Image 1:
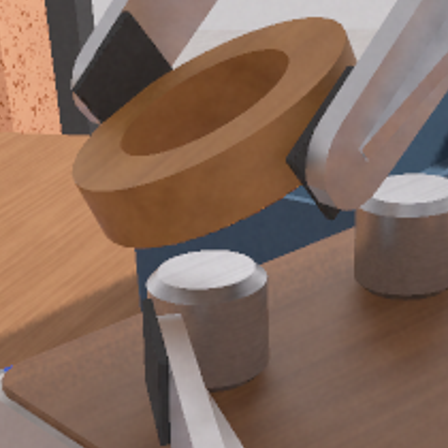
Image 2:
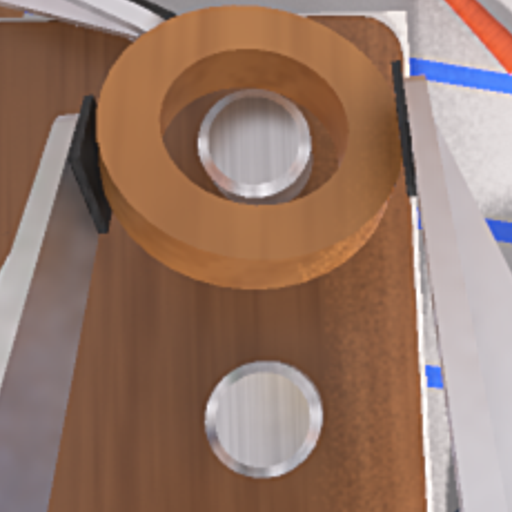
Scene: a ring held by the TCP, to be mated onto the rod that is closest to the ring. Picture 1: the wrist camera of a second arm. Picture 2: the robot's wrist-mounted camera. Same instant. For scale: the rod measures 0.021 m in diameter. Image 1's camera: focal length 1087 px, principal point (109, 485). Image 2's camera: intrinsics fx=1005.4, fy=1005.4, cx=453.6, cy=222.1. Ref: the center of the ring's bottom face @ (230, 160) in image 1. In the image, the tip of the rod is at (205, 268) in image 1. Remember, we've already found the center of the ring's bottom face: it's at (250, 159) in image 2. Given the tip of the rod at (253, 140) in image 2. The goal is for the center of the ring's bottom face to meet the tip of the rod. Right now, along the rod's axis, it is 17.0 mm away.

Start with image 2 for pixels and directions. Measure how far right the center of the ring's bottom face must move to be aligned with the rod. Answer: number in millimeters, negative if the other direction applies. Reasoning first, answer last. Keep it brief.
Lower end at (250, 159), rod at (253, 140)
Gap along the axis ≈ 17.0 mm
Pushed straight on, it lands at (258, 177)
Its miss has a component of 5.6 px right
Scale that way ≈ 5.41 px/mm
Offset = 5.6 / 5.41 = 1.0 mm
Answer: -1.0
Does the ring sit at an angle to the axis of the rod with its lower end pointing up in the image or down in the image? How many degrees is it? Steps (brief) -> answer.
Lower end at (250, 159)
10 mm back along its center line: (255, 127)
If it were straight, that would be at (245, 147)
The difference has a component of 21.3 px up in the image
At about 6.06 px/mm, that's 21.3 / 6.06 = 3.5 mm
Its top leans asin(3.5 / 10) = 20° that way, so its lower end points down in the image
Answer: down, 20°
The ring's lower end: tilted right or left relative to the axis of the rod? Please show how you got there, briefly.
Lower end at (250, 159)
10 mm back along its center line: (255, 127)
If it were straight, that would be at (245, 147)
The difference has a component of 9.5 px right
At about 6.29 px/mm, that's 9.5 / 6.29 = 1.5 mm
Its top leans asin(1.5 / 10) = 9° that way, so its lower end points left
Answer: left
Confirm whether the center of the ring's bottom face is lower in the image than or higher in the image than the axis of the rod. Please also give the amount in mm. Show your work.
Lower end at (250, 159), rod at (253, 140)
Gap along the axis ≈ 17.0 mm
Pushed straight on, it lands at (258, 177)
Its miss has a component of 37.3 px down in the image
Scale that way ≈ 5.24 px/mm
Offset = 37.3 / 5.24 = 7.1 mm
Answer: lower, 7.1 mm
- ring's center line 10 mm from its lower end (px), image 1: (205, 107)
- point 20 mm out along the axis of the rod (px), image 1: (198, 153)
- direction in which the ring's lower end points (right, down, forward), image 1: [0.47, 0.70, 0.53]
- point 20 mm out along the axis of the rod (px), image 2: (244, 114)
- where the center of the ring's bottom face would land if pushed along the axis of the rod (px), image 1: (234, 255)
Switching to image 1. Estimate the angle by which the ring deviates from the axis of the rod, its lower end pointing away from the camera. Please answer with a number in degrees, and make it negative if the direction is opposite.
5
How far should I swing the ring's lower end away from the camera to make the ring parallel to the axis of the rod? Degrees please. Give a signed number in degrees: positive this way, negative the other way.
-5
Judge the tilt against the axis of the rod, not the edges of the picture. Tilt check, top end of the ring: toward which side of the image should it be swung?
Right
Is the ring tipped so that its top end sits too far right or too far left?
left
